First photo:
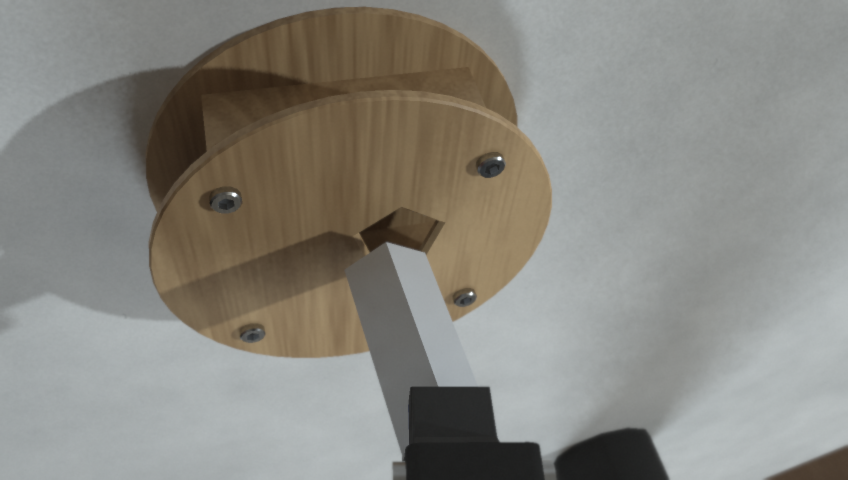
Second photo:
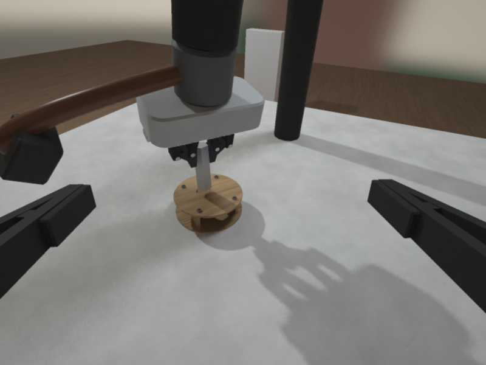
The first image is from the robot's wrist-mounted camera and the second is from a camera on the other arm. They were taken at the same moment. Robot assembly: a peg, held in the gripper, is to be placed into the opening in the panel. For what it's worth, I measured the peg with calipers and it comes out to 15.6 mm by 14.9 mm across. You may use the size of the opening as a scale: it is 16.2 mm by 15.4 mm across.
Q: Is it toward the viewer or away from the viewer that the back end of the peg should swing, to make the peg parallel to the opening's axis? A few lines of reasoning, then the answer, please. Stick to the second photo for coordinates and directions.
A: Tip at (204, 187)
50 mm back along its center line: (200, 147)
If it were straight, that would be at (202, 148)
The difference has a component of 1.3 px away from the viewer
At about 0.47 px/mm, that's 1.3 / 0.47 = 2.8 mm
Its back end leans asin(2.8 / 50) = 3° that way, so its tip points toward the viewer
Answer: Toward

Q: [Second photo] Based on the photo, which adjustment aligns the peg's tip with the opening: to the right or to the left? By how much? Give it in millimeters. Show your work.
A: Tip at (204, 187), opening at (203, 189)
Gap along the axis ≈ 7.0 mm
Pushed straight in, it lands at (204, 192)
Its miss has a component of 1.0 px to the right
Scale that way ≈ 0.87 px/mm
Offset = 1.0 / 0.87 = 1.1 mm
Answer: Left, 1.1 mm

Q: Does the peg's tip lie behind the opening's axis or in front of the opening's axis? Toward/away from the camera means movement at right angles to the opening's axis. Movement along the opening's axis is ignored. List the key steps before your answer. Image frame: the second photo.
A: The second photo: tip at (204, 187), opening at (203, 189)
The first photo: tip at (384, 269), opening at (399, 238)
Let g be the gap along the axis, d the offset away from the second photo's camera, and s the offset to the right in the second photo
s ≈ 1.2 mm
In the second photo it looks 3.0 mm out along the axis: 0.79 g + 0.61 d = 3.0
In the first photo it looks -4.2 mm across the axis (right is positive): 0.83 d - 0.56 s = -4.2
Solving: g = 7.1 mm, d = -4.3 mm
Answer: In front

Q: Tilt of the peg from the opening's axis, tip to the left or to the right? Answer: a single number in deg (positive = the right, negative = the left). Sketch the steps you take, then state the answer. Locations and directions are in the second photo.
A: Tip at (204, 187)
50 mm back along its center line: (200, 147)
If it were straight, that would be at (202, 148)
The difference has a component of 1.7 px to the left
At about 0.99 px/mm, that's 1.7 / 0.99 = 1.7 mm
Its back end leans asin(1.7 / 50) = 2° that way, so its tip points to the right
Answer: 2
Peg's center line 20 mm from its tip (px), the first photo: (416, 358)
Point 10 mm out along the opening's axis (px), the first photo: (410, 279)
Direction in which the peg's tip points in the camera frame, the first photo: [-0.30, -0.75, 0.59]
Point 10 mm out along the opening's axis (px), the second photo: (203, 182)
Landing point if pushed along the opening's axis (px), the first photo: (377, 240)
